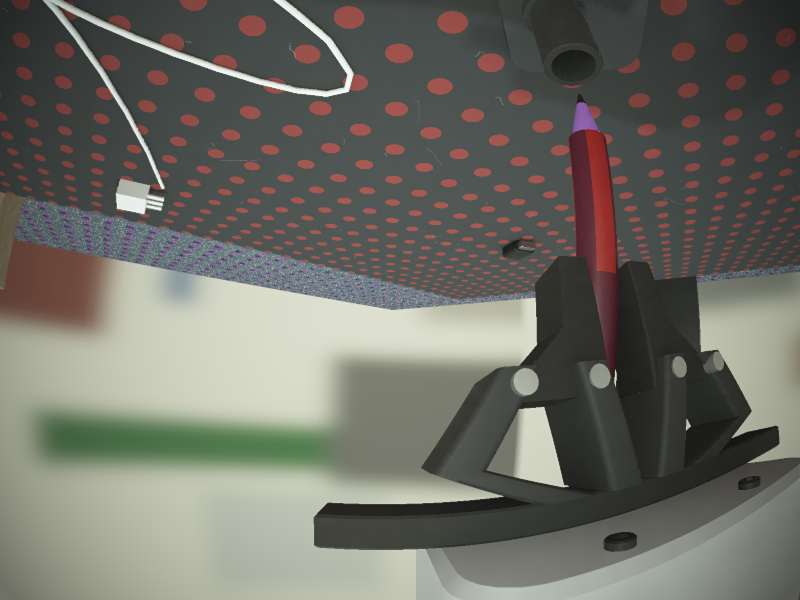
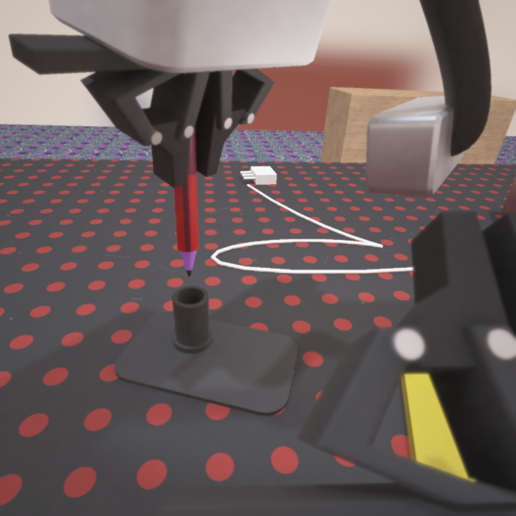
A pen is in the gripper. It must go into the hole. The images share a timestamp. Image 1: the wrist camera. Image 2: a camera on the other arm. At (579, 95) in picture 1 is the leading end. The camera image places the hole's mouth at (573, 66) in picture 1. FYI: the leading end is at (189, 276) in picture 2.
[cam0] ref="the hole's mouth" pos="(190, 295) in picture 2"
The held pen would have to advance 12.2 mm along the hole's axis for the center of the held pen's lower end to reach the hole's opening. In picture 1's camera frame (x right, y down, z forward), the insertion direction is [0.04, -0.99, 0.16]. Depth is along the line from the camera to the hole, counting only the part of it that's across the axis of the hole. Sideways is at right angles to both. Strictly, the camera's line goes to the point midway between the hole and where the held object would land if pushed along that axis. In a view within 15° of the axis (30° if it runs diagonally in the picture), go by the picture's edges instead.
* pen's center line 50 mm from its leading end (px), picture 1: (596, 259)
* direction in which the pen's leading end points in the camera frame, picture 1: [0.09, -0.99, 0.12]
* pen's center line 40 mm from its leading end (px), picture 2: (186, 202)
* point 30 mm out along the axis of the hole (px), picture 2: (187, 247)
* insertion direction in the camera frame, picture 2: [-0.05, 0.86, 0.50]
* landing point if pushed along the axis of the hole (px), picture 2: (190, 294)
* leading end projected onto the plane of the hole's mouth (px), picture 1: (571, 67)
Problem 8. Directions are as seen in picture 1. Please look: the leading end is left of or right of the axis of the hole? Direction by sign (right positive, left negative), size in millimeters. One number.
-0.9
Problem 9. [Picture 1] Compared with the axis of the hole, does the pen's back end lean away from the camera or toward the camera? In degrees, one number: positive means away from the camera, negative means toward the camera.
0
